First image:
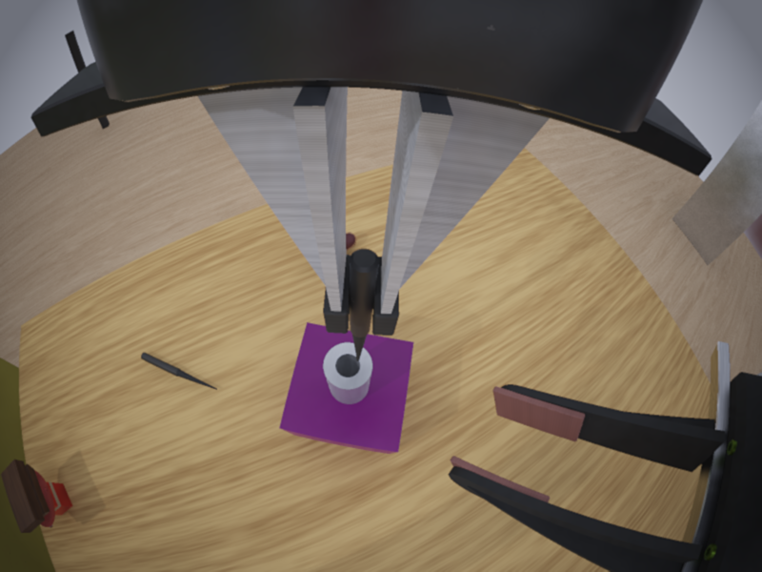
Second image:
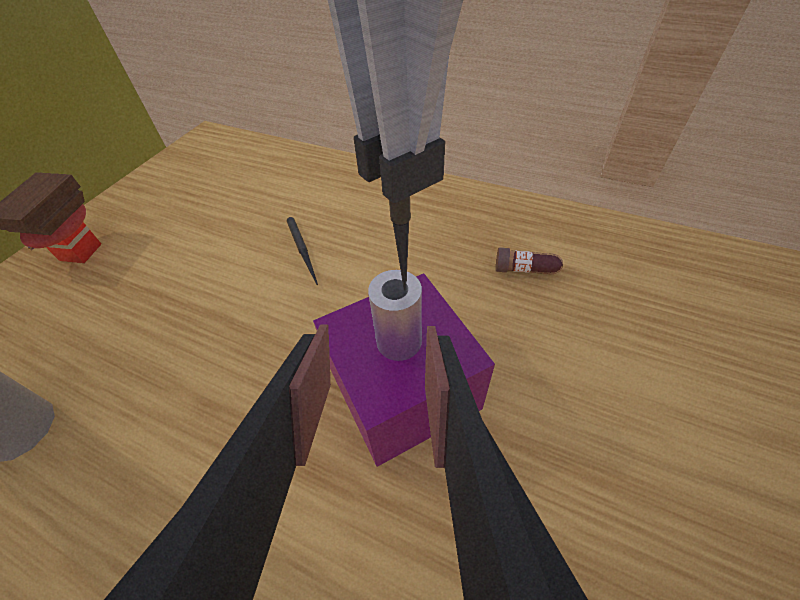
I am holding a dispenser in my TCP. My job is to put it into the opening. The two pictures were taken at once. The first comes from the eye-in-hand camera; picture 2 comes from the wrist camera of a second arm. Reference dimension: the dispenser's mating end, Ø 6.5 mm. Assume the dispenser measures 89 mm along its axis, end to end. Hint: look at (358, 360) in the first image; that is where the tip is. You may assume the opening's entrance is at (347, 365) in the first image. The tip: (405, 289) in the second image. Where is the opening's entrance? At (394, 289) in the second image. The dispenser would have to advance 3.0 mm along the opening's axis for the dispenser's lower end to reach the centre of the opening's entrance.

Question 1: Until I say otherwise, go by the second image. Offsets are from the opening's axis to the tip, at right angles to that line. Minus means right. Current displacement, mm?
-5 mm

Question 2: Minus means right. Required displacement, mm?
5 mm

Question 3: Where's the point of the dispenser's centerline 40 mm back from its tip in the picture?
(400, 222)

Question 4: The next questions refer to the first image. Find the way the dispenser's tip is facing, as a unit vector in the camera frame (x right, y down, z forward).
[-0.08, 0.50, 0.86]

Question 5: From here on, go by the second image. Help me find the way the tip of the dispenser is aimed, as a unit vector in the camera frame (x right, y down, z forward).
[0.06, 0.62, 0.78]

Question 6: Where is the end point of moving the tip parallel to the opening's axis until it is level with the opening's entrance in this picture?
(405, 293)

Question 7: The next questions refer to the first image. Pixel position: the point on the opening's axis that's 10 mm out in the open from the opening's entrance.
(347, 359)

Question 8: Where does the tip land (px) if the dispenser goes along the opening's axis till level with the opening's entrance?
(358, 361)

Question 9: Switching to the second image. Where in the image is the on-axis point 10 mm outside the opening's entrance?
(393, 275)

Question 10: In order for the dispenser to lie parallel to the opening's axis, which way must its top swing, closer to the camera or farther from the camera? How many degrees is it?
farther, 1 degree

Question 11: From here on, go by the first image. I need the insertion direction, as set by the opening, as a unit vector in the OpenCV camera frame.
[-0.08, 0.51, 0.86]

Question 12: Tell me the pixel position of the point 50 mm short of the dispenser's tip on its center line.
(360, 320)

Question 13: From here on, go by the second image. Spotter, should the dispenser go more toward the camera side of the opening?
No

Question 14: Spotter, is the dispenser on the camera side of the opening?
Yes

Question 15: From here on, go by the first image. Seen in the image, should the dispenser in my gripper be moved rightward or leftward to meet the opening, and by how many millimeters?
Leftward, 5 mm

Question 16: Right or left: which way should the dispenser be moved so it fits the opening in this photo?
left

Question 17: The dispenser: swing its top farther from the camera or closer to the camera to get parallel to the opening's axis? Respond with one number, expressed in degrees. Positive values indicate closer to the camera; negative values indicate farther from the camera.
-1
